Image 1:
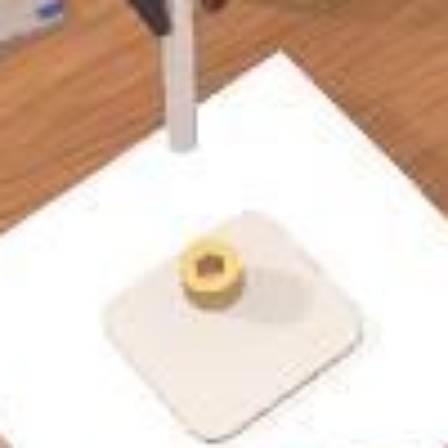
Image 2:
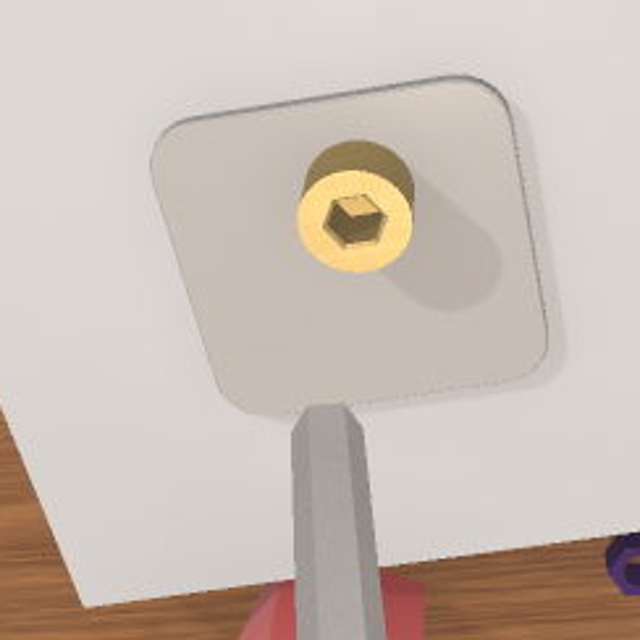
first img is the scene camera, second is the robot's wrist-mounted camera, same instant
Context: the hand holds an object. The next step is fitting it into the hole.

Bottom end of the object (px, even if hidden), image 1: (182, 144)
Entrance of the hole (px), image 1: (210, 265)
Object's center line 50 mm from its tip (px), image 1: (177, 16)
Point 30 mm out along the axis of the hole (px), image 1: (197, 208)
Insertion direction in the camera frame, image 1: [0.02, 0.55, 0.84]
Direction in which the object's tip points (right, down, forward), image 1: [-0.08, 0.62, 0.78]
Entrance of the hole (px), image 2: (355, 222)
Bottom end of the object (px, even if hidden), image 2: (326, 428)
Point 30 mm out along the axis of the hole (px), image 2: (340, 324)
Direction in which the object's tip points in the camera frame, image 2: [-0.14, -0.46, 0.88]
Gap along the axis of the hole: 57.5 mm
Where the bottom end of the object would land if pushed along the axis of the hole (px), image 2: (358, 206)
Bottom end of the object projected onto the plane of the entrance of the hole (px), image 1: (207, 257)
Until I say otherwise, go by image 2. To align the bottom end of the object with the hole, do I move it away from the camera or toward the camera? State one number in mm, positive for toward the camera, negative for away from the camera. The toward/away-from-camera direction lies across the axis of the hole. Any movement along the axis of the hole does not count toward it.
-2.8
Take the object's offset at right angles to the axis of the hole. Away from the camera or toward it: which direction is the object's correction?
Away from the camera.
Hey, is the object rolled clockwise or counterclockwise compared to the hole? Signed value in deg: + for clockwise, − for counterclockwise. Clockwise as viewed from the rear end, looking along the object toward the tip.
11
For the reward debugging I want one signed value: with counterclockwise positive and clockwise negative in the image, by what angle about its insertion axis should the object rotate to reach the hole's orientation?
11°
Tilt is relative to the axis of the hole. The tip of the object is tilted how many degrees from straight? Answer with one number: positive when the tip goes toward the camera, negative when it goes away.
-3°
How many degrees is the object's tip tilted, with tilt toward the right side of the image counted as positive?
-7°
